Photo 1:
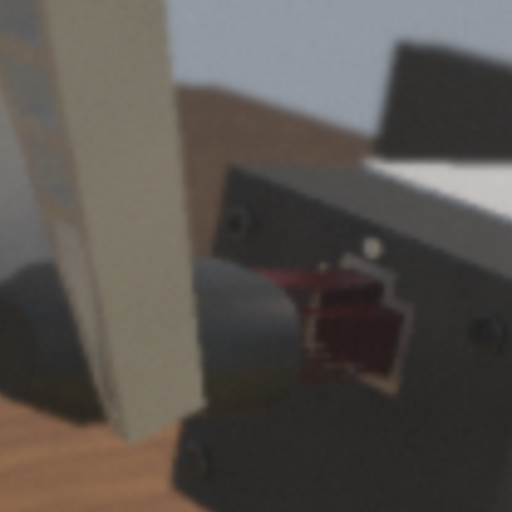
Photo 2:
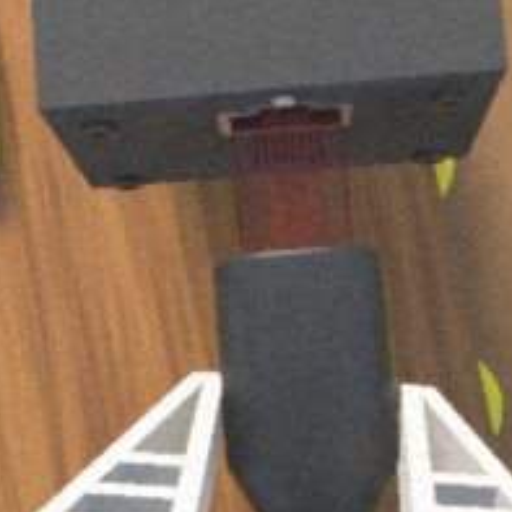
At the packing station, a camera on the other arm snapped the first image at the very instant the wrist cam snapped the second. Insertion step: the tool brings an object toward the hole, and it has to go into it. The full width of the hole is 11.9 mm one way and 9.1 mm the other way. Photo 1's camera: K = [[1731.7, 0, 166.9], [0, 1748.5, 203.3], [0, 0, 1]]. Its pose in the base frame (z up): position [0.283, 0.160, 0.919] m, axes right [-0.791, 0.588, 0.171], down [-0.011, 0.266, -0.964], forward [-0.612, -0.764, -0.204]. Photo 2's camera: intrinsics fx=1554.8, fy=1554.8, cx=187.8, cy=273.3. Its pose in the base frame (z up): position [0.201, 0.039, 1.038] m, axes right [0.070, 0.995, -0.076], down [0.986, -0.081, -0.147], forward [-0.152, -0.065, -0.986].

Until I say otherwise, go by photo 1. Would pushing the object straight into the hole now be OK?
Yes. It's lined up and straight, so slide it straight in.
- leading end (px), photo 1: x=356, y=328
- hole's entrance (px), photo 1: x=357, y=328
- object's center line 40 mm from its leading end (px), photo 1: x=24, y=344
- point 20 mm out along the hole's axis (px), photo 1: x=204, y=335
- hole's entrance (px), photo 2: x=285, y=119
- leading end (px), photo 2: x=286, y=121
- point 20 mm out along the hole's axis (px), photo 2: x=300, y=302
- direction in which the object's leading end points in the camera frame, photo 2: [-0.07, -0.99, 0.15]
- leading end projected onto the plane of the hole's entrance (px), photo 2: x=286, y=119
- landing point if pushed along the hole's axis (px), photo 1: x=357, y=328
